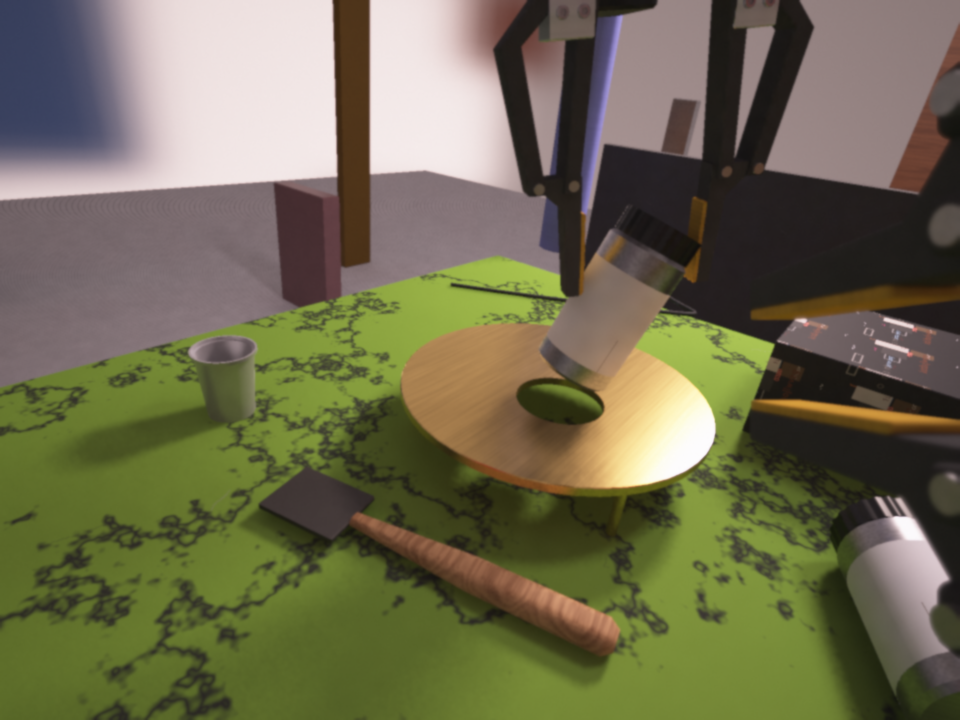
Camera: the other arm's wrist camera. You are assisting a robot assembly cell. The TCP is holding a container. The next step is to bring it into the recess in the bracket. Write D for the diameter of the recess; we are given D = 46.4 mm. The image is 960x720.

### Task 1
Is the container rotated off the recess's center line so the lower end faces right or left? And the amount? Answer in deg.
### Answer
21 degrees left

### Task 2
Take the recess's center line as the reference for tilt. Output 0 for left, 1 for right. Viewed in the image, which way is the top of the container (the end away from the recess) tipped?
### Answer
1

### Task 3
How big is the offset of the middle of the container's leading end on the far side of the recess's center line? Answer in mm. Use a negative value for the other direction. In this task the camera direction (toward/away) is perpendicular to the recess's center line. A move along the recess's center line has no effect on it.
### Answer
5.4

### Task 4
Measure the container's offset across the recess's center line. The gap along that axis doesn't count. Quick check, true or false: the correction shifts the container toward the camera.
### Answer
True

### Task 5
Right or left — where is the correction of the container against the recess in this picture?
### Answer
Left

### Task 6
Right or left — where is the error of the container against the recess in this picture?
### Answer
Right

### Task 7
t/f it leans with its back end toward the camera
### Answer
false

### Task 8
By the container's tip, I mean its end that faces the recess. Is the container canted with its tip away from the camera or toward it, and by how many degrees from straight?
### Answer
Tip toward the camera, 10°
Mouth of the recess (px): (560, 399)
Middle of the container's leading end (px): (570, 370)
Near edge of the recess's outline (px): (555, 423)
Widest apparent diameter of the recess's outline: 90 px
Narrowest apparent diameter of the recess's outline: 44 px
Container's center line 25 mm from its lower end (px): (596, 329)
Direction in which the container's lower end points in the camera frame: [-0.47, 0.82, 0.34]
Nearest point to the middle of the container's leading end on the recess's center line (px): (564, 374)
